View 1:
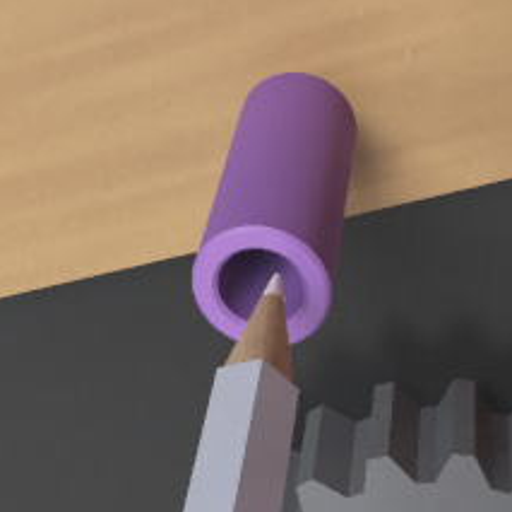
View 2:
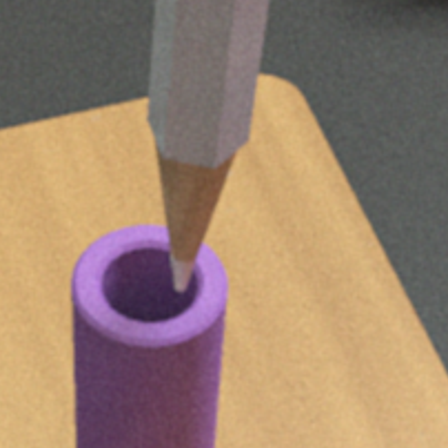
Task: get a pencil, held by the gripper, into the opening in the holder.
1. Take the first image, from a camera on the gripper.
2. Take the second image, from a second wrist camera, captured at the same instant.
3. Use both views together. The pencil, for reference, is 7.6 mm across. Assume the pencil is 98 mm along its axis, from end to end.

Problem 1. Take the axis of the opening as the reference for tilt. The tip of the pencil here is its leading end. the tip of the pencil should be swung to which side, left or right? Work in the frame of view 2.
right
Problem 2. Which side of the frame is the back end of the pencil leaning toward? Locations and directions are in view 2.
Right
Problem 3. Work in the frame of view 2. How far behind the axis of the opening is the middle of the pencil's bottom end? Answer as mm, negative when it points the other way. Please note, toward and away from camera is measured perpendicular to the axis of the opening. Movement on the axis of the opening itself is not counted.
-2
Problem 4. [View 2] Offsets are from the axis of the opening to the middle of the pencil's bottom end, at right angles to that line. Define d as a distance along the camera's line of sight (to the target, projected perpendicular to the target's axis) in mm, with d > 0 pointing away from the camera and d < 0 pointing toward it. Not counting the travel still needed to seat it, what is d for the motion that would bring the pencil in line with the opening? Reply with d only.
2
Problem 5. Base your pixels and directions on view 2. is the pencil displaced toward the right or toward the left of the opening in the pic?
toward the right
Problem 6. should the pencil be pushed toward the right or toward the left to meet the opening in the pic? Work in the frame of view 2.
toward the left
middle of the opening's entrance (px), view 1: (260, 290)
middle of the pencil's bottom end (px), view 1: (277, 277)
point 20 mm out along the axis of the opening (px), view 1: (226, 438)
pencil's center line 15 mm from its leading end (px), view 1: (257, 378)
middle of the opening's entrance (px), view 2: (149, 281)
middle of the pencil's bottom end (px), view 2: (180, 287)
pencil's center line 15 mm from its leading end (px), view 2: (194, 156)
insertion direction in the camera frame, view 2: [-0.05, 0.51, 0.86]
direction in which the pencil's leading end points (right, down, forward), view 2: [-0.09, 0.50, 0.86]
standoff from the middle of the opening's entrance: 1 mm
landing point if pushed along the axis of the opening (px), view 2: (179, 299)
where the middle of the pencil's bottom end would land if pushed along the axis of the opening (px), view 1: (279, 268)
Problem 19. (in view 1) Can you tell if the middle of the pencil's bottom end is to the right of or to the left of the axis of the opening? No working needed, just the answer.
right
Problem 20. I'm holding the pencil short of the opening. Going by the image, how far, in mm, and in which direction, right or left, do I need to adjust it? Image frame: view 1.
1 mm, left
